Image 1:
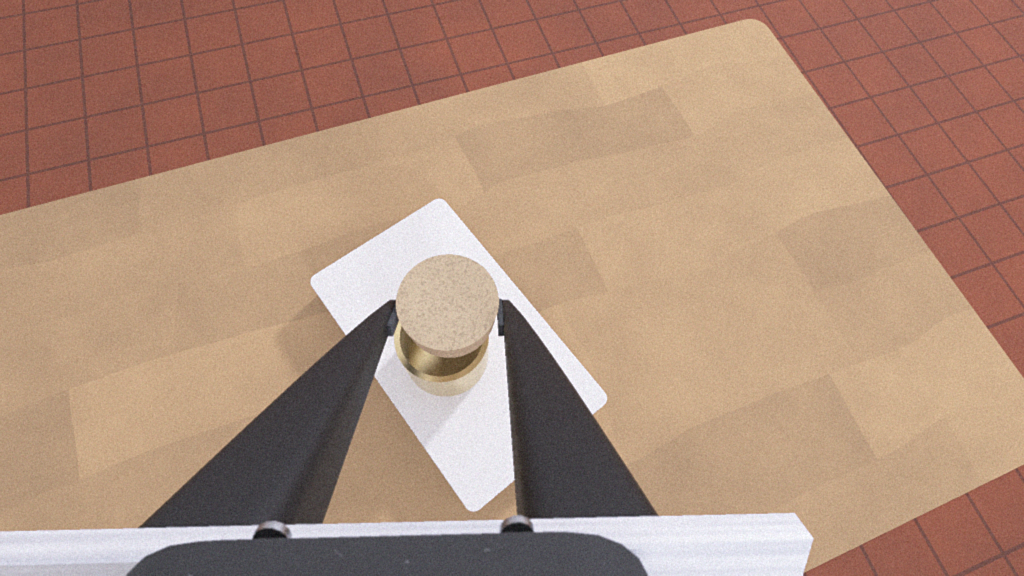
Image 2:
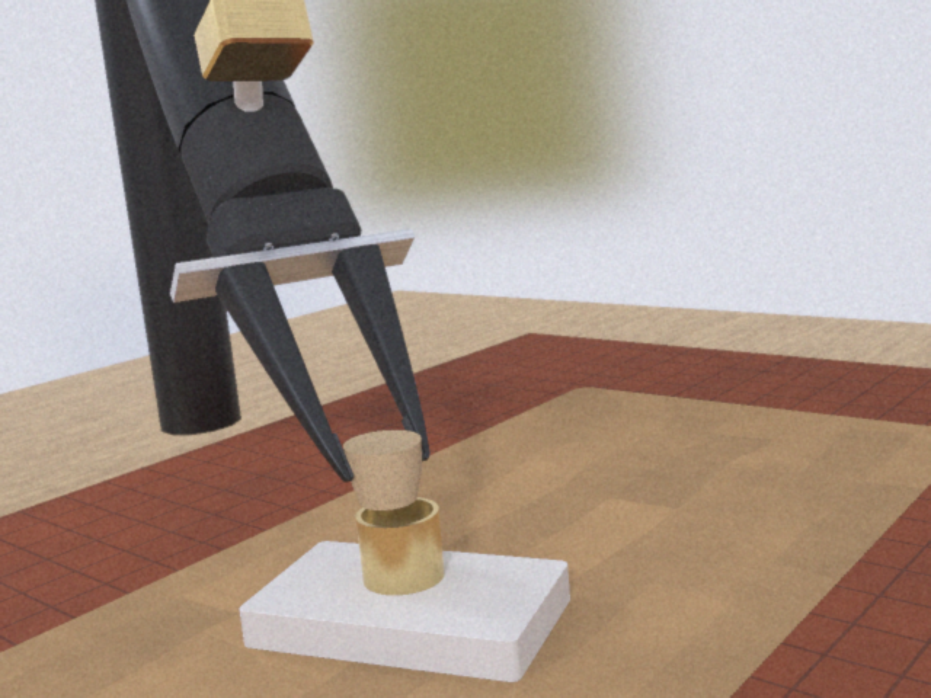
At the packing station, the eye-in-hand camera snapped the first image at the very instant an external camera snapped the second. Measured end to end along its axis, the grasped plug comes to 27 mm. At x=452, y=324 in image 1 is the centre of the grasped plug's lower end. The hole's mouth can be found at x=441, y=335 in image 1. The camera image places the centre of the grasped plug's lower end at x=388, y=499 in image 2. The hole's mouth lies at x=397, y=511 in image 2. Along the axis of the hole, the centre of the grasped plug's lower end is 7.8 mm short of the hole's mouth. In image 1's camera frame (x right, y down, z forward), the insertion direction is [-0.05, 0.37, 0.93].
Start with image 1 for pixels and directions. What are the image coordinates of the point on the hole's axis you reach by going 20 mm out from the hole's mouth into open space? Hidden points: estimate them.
x=437, y=319
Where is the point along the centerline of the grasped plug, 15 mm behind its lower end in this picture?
x=449, y=312
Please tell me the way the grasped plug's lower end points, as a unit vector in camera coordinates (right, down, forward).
[-0.05, 0.37, 0.93]
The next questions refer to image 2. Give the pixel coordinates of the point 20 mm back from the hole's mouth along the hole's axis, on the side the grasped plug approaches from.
x=392, y=470
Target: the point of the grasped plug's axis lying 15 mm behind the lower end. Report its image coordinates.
x=385, y=468
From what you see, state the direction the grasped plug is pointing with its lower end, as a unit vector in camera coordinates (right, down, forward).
[0.09, 0.97, 0.22]
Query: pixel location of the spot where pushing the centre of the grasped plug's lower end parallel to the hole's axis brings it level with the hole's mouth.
x=390, y=515
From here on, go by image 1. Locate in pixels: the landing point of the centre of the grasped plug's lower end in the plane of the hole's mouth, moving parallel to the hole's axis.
x=453, y=330
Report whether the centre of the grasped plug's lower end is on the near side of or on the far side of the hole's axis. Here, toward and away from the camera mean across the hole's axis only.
Far side
